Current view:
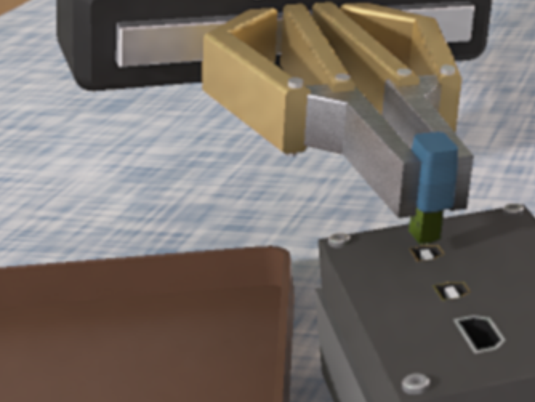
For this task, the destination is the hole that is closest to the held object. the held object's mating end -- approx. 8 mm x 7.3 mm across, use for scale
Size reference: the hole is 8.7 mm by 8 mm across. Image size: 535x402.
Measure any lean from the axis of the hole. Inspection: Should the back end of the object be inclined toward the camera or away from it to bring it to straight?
The back end should be inclined 5.4° away from the camera.
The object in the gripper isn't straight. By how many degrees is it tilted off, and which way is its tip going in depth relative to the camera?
5.4°, tip away from the camera
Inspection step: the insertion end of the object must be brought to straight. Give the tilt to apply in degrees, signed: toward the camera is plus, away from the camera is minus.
5.4°
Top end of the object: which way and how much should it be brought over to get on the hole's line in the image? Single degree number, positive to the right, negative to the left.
-8.1°
